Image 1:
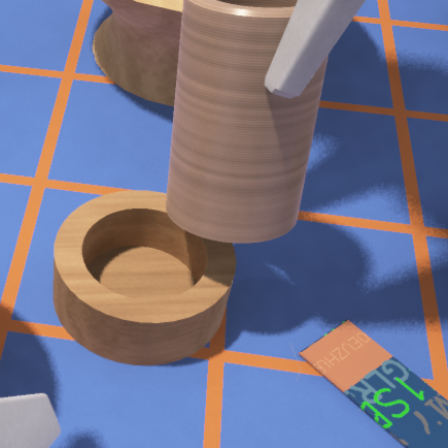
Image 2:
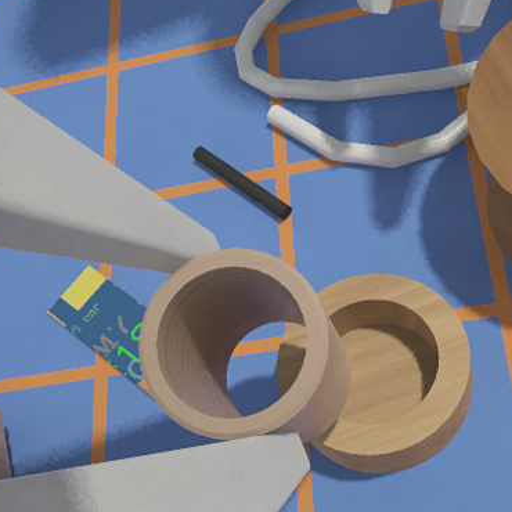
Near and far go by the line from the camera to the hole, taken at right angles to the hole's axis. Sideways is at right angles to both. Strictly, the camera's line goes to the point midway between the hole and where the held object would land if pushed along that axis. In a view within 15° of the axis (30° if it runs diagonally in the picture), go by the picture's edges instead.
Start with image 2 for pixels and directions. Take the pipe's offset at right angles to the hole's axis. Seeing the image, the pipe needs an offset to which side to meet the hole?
The right

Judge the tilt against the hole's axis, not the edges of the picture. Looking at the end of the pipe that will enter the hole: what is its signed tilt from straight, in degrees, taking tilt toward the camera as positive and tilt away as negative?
-15.0°

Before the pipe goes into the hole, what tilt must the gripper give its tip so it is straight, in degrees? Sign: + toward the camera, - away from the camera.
+15.0°
